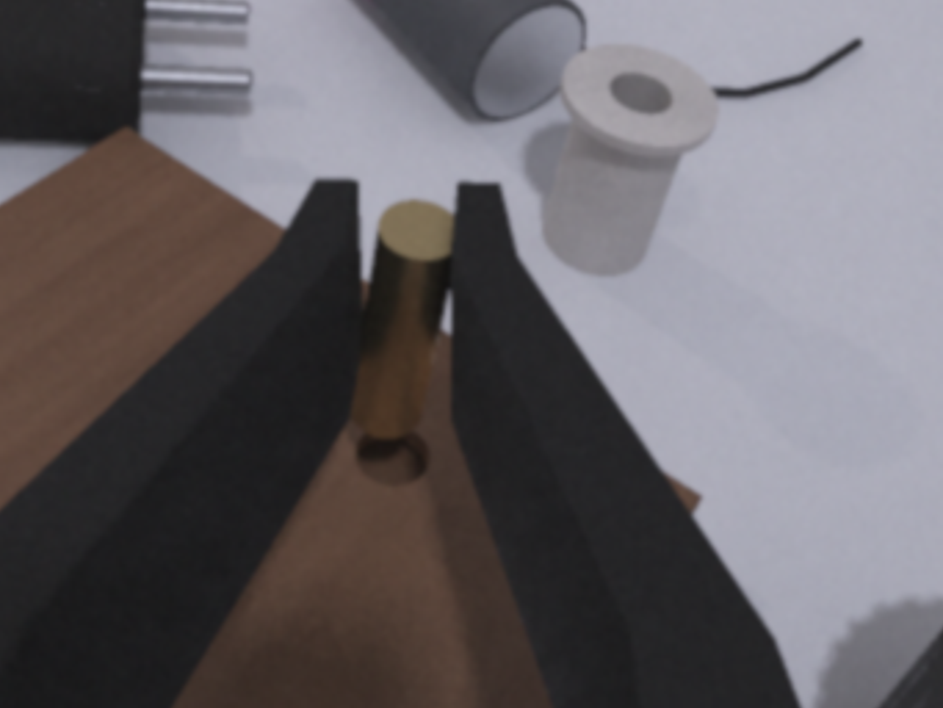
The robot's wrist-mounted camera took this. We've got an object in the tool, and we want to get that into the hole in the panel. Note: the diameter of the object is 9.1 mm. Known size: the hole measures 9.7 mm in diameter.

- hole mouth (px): (392, 454)
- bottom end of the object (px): (385, 408)
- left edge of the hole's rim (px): (355, 447)
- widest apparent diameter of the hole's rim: 75 px
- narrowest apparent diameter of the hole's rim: 61 px
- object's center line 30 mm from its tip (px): (418, 238)
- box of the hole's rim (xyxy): [355, 424, 430, 486]
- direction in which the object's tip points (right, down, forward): [-0.20, 0.71, 0.68]
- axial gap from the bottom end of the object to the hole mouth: 10 mm
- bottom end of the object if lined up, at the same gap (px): (402, 406)
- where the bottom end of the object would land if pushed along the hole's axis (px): (376, 456)
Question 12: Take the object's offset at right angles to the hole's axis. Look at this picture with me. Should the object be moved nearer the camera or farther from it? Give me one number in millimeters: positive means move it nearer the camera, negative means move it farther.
-1 mm
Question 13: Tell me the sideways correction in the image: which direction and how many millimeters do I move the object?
Right, 2 mm
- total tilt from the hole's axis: 0°
